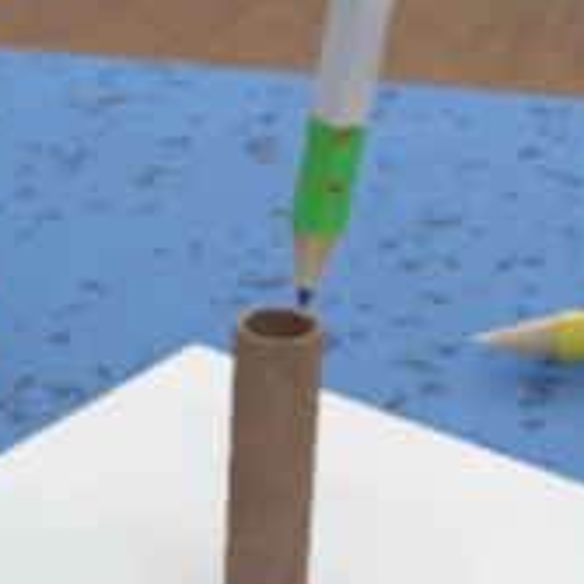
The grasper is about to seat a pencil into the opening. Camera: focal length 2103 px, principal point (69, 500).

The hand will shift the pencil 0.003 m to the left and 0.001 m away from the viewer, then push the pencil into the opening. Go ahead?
No. Swing the pencil's upper end 7° to the left, pivoting on its lower end. Then make that move, and push it straight in.
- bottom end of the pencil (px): (302, 306)
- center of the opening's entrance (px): (279, 323)
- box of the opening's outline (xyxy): [244, 308, 314, 339]
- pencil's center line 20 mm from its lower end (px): (327, 175)
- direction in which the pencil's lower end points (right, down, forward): [-0.12, 0.85, 0.52]
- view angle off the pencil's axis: 65°
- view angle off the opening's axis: 64°
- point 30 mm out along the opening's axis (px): (289, 124)
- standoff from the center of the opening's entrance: 0.003 m
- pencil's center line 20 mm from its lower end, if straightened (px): (310, 174)
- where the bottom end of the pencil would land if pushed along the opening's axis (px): (300, 328)
